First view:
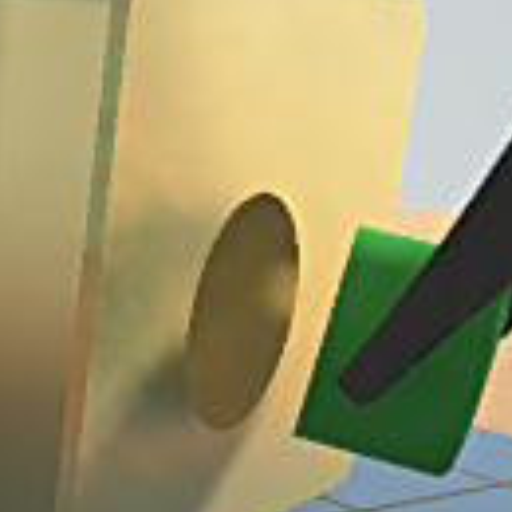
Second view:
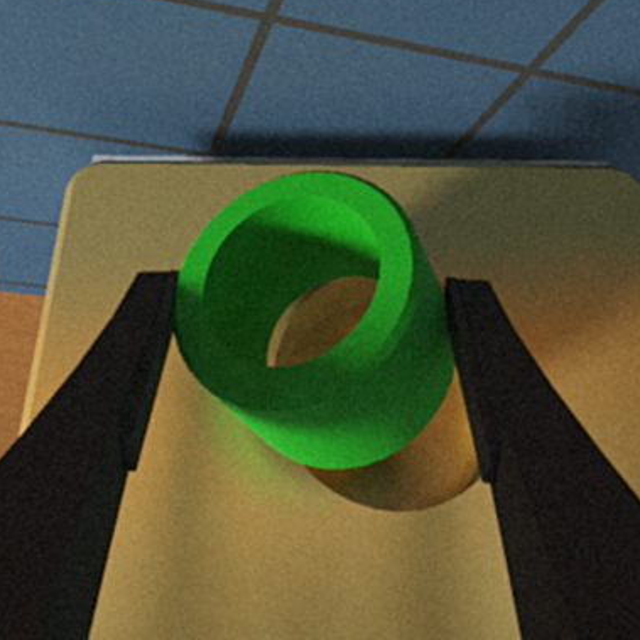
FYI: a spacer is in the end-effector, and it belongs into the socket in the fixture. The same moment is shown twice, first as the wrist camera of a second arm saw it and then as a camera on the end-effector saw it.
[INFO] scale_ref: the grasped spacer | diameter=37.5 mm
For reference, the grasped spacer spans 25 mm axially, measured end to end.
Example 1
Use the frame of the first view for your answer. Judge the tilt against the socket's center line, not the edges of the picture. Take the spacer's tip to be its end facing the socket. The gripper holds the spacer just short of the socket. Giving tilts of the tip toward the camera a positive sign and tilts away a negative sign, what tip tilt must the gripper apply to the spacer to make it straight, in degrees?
-21°

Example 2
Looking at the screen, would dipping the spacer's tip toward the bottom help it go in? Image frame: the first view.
Yes

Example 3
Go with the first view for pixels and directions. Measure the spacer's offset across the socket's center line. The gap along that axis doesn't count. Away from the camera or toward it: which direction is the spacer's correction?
Toward the camera.

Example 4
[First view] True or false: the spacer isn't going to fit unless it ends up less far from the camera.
True
